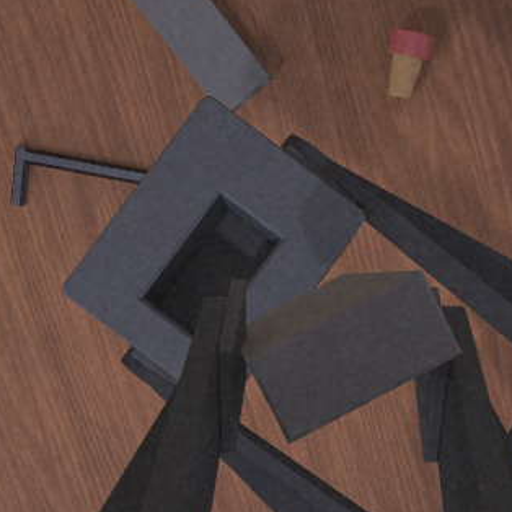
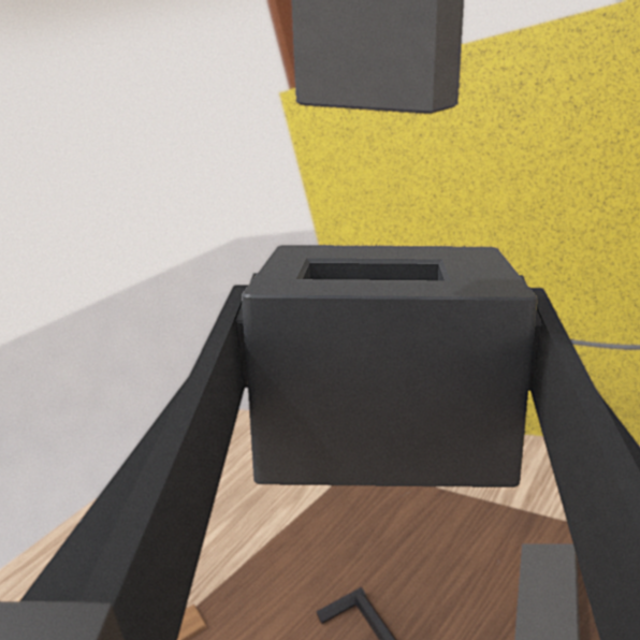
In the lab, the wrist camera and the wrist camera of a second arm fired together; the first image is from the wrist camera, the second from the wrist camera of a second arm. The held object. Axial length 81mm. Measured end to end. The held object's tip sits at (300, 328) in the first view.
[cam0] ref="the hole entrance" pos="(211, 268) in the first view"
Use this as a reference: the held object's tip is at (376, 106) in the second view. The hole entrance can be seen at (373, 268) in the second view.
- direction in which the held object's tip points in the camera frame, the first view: [-0.11, -0.09, 0.99]
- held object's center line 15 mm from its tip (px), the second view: (377, 19)
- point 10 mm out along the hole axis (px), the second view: (374, 229)

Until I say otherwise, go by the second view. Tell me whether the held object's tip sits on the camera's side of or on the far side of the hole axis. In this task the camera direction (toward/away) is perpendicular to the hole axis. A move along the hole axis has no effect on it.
camera's side

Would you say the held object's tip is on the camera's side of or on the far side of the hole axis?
camera's side
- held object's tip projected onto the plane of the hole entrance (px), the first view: (298, 330)
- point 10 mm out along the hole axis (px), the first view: (208, 265)
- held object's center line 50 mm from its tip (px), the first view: (328, 343)

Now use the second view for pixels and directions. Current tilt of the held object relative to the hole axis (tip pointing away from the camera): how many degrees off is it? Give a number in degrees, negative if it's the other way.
+6

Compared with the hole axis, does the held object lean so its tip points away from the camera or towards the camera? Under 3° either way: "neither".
away

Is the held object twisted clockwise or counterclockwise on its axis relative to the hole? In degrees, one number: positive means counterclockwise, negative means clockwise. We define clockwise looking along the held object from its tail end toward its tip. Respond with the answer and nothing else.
-26
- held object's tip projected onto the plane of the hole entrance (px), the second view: (375, 301)

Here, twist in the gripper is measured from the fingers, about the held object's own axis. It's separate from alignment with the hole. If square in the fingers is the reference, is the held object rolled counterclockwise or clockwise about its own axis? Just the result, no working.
counterclockwise

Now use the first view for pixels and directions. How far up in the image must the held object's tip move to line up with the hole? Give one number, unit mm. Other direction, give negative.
+16.3

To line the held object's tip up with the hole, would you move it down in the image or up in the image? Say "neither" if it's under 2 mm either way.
up
